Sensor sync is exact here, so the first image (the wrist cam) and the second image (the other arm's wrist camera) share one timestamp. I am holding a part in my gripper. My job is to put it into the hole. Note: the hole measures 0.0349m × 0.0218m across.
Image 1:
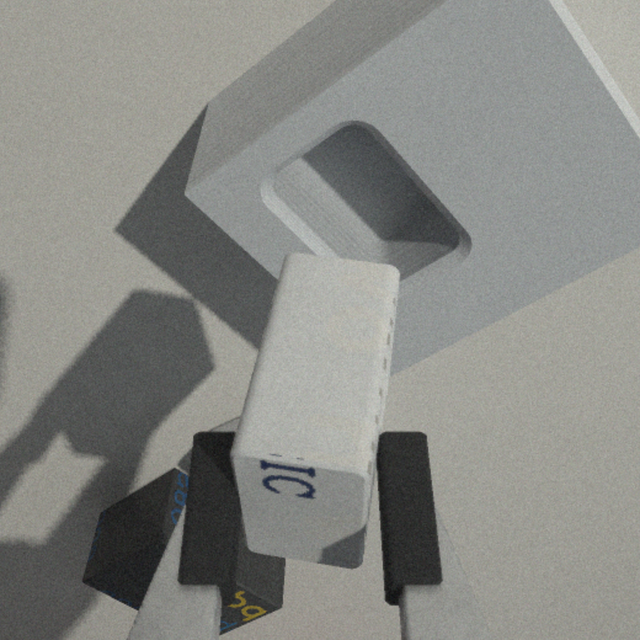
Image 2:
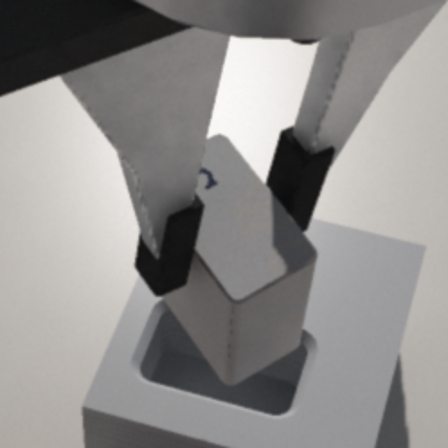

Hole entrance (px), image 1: (368, 219)
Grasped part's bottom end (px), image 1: (340, 319)
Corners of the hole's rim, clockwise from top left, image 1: (262, 189), (357, 122), (468, 249), (377, 301)
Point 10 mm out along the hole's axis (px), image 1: (369, 252)
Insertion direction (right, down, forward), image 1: [0.04, -0.65, 0.76]
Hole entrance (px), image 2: (224, 355)
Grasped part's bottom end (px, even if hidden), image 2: (222, 308)
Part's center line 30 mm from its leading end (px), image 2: (227, 232)
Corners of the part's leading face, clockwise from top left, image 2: (147, 273), (217, 234), (299, 344), (228, 386)
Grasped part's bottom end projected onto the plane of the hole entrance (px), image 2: (215, 375)
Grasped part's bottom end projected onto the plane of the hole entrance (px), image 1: (341, 234)

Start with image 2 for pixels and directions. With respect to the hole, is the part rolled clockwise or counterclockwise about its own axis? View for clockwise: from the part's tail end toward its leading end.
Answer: Clockwise

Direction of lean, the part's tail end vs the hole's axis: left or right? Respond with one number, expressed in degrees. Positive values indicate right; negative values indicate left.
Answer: -1

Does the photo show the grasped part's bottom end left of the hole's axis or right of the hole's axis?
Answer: Left

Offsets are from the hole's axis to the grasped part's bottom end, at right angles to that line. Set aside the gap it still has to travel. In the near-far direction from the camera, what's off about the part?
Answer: It's too near the camera.

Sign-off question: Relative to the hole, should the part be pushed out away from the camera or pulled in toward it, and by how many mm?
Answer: Out away from the camera, 5.9 mm

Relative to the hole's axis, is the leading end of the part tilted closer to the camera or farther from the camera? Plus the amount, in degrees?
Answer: Farther, 12°
